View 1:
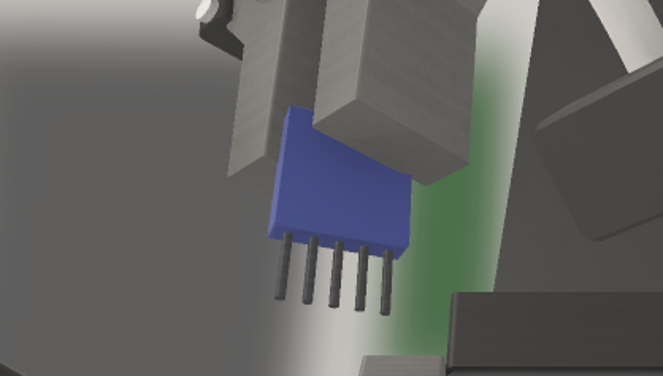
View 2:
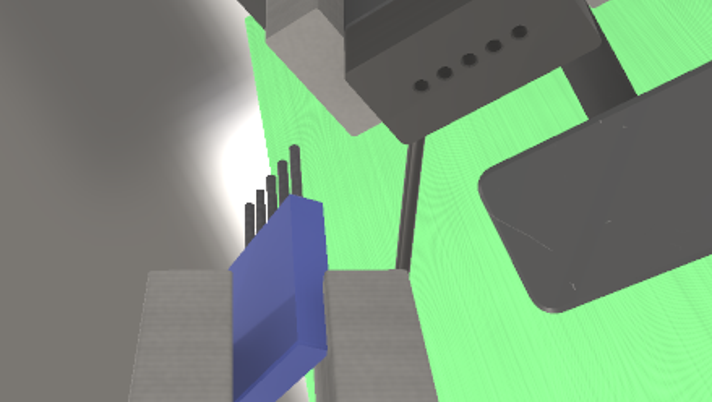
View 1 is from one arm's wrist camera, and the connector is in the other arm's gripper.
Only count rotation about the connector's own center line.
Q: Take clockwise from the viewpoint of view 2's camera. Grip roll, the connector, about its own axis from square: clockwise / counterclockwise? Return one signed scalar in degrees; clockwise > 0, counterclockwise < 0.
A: 23.9
